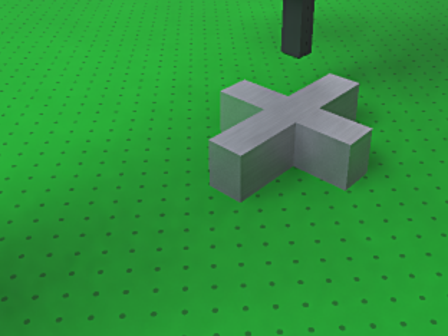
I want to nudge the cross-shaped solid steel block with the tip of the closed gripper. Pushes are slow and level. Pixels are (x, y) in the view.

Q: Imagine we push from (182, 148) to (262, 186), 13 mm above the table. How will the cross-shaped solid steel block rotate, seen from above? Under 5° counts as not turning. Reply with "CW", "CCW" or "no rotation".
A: CCW

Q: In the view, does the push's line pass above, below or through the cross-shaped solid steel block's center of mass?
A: Below it

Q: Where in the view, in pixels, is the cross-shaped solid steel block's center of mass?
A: (290, 130)

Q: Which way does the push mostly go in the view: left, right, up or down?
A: right
